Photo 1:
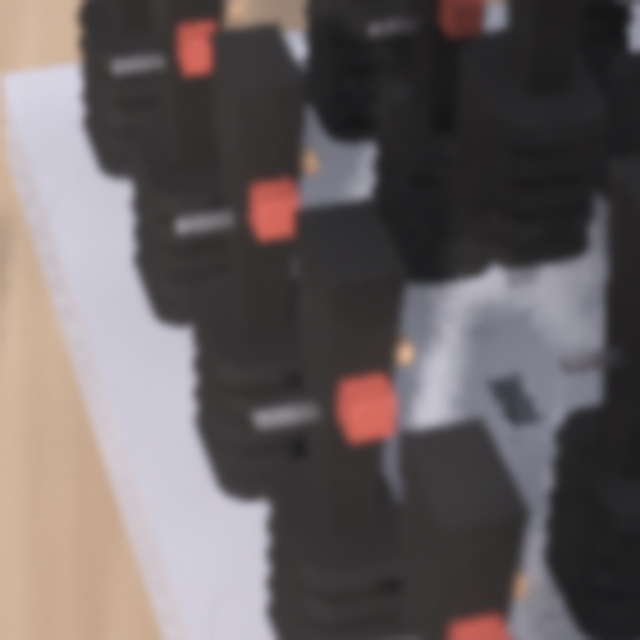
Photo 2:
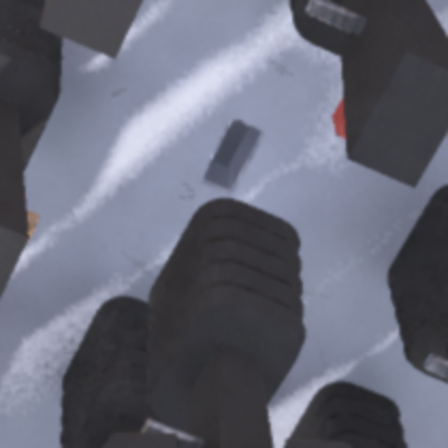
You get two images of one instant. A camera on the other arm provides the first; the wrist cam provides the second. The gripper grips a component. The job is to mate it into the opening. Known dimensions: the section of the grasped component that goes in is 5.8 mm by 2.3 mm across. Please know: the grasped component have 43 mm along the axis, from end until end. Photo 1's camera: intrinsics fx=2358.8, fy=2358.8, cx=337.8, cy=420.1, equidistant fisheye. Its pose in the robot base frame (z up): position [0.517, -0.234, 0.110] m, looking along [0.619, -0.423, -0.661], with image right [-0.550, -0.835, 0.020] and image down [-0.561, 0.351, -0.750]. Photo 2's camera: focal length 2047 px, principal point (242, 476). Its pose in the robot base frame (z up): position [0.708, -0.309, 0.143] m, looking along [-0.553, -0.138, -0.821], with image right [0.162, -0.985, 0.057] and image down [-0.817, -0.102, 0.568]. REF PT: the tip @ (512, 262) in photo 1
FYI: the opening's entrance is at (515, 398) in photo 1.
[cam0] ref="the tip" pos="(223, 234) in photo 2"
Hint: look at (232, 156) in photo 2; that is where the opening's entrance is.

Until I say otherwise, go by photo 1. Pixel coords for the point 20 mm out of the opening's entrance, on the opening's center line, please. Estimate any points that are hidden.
(532, 206)
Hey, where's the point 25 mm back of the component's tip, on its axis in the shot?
(543, 11)
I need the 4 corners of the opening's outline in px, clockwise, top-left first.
(487, 378), (518, 372), (543, 419), (512, 425)
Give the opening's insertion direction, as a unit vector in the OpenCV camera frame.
[-0.02, 0.75, 0.66]
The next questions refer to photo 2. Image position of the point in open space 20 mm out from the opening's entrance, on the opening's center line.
(245, 267)
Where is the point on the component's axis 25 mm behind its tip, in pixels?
(224, 423)
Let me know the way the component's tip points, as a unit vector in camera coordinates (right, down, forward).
[-0.01, -0.63, 0.77]
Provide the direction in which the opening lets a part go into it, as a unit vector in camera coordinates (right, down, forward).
[-0.06, -0.57, 0.82]
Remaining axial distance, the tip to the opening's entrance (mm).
15.0 mm
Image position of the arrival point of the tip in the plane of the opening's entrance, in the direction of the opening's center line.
(214, 153)
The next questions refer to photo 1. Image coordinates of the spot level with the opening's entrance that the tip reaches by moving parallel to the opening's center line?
(499, 404)
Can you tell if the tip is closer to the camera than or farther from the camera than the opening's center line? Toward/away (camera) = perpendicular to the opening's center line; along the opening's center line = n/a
closer
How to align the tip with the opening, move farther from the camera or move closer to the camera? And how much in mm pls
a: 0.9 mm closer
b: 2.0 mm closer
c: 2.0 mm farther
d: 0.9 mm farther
d
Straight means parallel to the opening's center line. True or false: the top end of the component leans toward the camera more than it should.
True
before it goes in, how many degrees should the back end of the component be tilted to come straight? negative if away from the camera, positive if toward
-5°
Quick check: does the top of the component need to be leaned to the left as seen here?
Yes.
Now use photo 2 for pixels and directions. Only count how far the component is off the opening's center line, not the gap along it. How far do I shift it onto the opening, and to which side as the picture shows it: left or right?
1.5 mm to the right
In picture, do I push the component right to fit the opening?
Yes
